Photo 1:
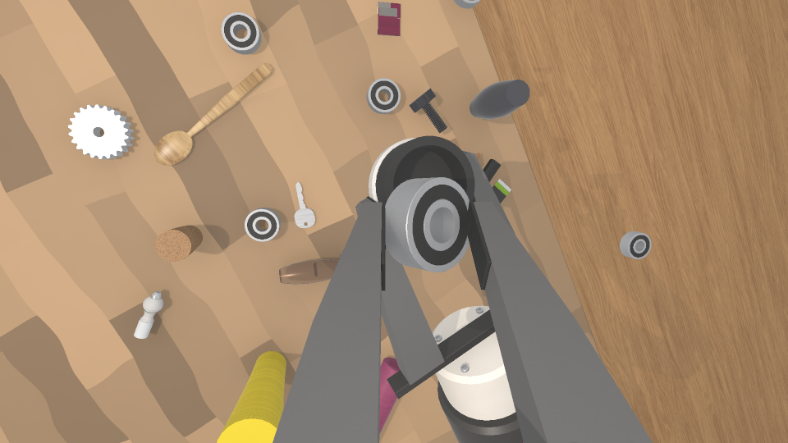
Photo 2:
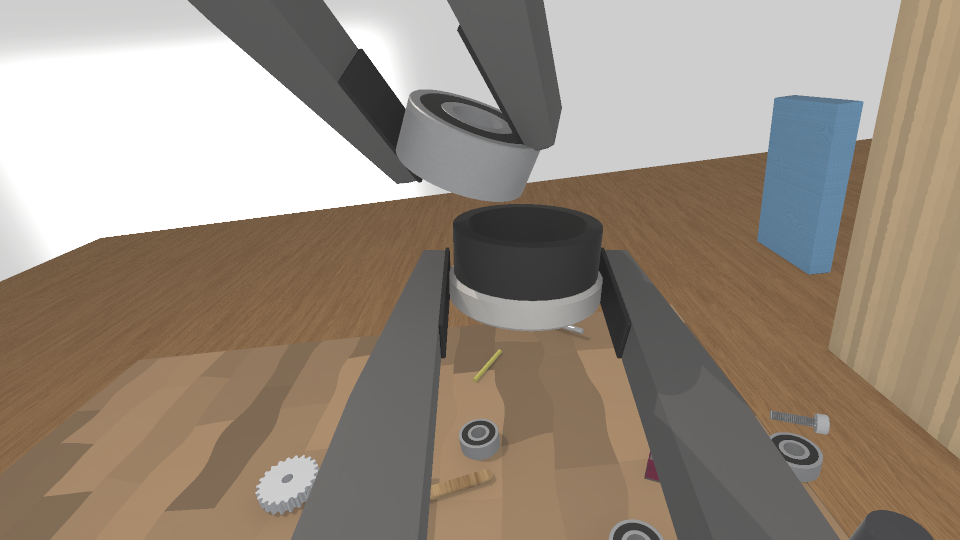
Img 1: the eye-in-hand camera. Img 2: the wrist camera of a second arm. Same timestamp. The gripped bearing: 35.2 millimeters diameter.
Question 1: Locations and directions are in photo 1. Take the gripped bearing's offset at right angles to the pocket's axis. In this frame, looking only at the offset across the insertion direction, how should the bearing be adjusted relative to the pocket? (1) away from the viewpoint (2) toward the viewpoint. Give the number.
1
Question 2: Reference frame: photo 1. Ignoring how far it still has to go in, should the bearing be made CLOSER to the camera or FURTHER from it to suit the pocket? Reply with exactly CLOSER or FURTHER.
FURTHER
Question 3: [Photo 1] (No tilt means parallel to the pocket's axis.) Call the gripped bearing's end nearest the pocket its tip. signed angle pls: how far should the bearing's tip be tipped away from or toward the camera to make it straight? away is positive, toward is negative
+21°
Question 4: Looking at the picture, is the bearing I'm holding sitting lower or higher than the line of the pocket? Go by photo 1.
lower
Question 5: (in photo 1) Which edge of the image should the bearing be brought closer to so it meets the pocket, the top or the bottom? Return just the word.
top
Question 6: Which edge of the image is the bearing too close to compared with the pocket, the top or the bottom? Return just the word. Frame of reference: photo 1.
bottom
